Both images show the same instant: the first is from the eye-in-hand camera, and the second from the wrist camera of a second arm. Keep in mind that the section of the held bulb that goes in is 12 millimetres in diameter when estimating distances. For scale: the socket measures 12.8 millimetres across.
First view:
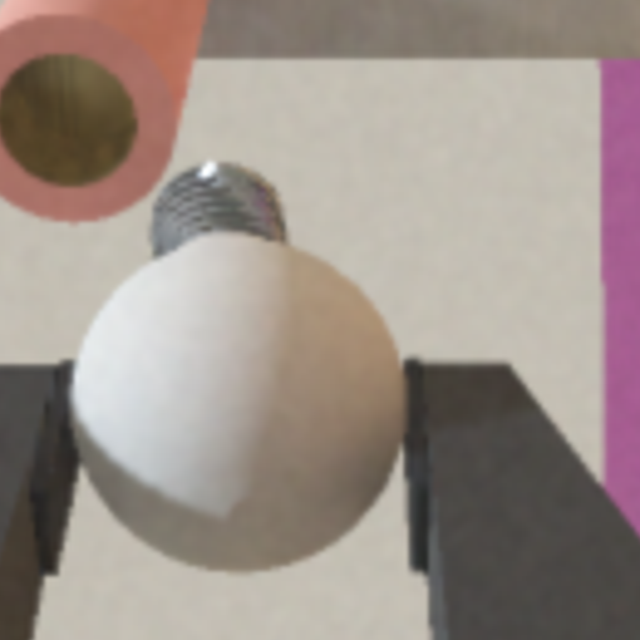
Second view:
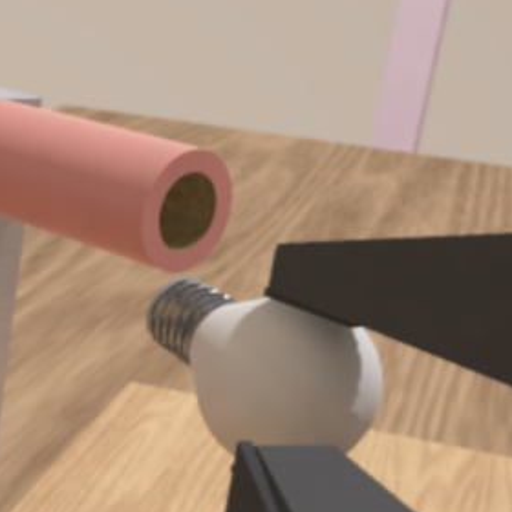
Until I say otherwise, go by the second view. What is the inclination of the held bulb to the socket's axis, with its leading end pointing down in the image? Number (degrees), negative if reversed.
-9.2

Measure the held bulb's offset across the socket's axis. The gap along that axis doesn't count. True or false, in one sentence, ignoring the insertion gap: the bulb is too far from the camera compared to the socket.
False, it is not too far from the camera.

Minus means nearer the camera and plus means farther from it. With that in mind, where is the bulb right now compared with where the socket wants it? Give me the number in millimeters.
-2.5 mm

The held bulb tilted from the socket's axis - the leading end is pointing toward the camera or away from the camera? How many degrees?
away, 6.4°

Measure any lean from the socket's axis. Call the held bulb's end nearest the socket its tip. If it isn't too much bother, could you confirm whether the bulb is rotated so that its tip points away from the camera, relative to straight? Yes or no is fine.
Yes

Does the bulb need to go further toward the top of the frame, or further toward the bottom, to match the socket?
Further toward the top

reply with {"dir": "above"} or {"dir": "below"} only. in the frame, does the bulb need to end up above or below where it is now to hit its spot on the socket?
{"dir": "above"}
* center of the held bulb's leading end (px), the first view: [216, 217]
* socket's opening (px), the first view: [66, 121]
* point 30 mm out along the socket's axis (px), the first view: [9, 262]
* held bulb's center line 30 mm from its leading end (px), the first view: [243, 430]
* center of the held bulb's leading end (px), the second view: [175, 310]
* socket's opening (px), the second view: [187, 211]
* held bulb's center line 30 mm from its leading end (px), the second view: [301, 393]
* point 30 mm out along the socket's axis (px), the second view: [341, 257]
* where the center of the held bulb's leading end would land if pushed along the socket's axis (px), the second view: [145, 298]
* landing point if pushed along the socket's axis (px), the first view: [221, 188]

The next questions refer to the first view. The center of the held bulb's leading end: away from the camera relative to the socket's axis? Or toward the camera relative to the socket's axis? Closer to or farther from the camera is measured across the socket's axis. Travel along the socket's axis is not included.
away

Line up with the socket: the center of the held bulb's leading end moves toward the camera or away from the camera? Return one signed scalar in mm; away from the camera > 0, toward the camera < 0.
-2.1
